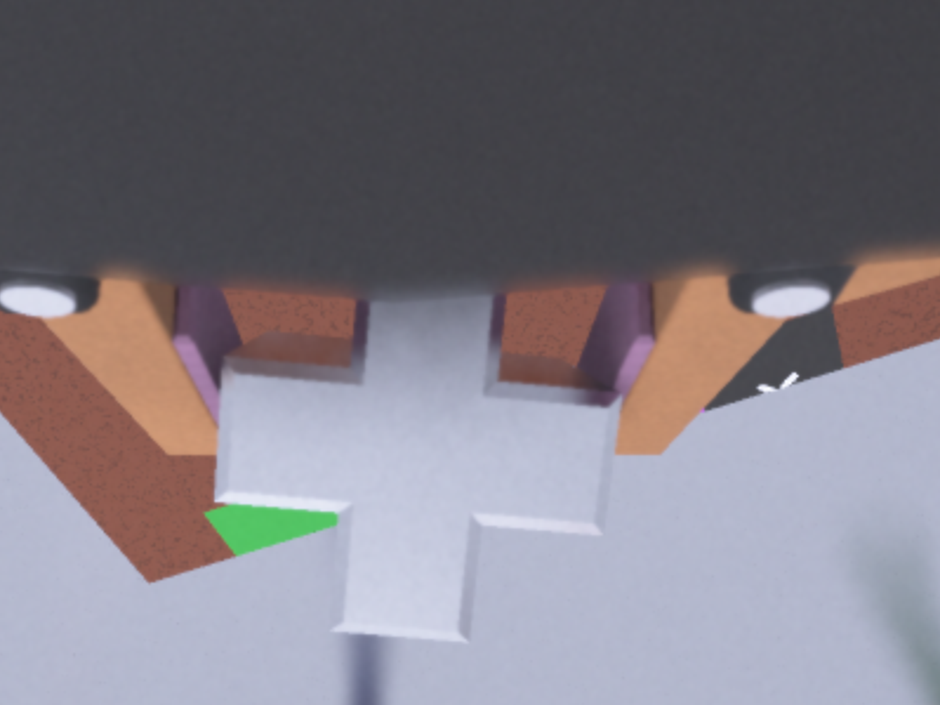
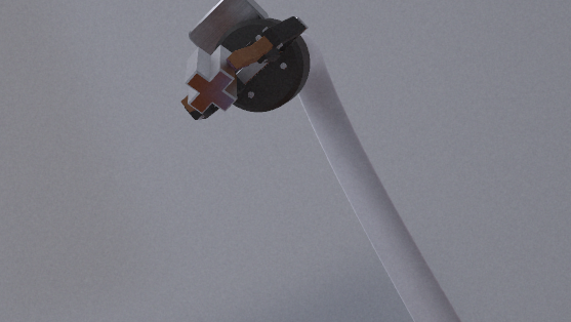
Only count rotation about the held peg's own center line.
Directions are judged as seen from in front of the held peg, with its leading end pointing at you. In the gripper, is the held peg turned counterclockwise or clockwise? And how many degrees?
counterclockwise, 5°
